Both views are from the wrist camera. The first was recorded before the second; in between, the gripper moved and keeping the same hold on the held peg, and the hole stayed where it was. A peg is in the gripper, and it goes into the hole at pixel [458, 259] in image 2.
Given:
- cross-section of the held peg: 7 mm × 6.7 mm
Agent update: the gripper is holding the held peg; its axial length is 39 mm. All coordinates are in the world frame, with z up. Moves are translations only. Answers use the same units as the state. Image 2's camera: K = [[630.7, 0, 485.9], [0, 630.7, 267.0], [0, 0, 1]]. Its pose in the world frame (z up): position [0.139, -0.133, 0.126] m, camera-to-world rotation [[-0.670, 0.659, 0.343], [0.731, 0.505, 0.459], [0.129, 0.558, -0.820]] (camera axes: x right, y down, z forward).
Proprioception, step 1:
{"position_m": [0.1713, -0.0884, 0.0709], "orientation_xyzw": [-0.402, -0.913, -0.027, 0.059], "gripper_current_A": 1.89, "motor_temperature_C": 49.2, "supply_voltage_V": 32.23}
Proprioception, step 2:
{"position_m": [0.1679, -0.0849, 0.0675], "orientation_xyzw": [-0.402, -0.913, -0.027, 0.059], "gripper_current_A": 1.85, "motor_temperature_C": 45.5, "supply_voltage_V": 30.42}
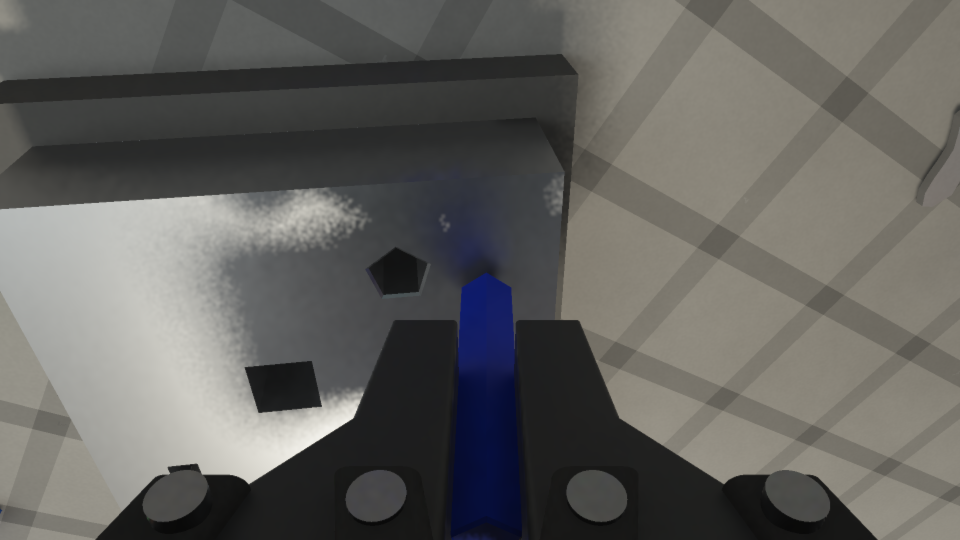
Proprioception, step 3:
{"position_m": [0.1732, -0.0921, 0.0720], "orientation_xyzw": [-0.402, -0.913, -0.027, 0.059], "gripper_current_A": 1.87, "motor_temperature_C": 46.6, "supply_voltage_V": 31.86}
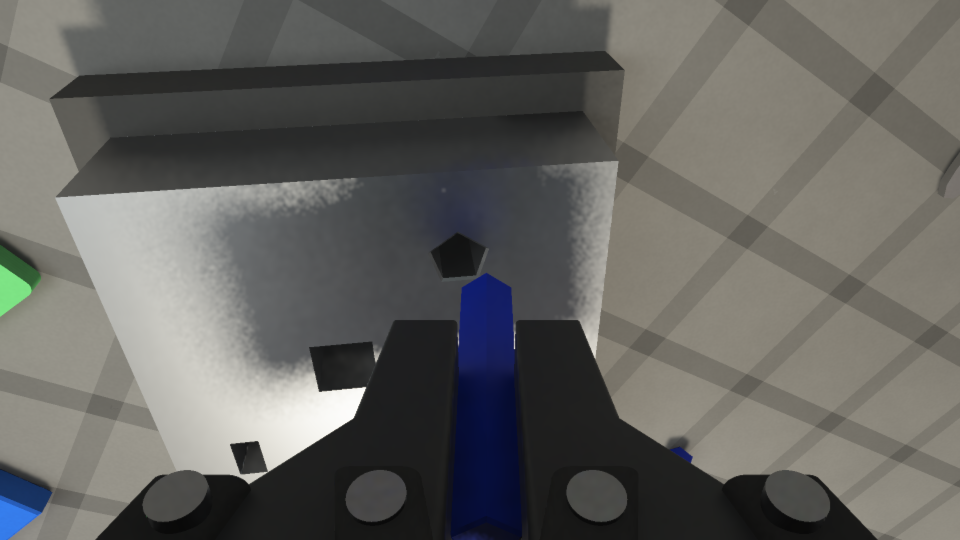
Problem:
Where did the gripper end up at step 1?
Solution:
[0.1713, -0.0884, 0.0709]
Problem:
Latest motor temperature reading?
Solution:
46.6 C
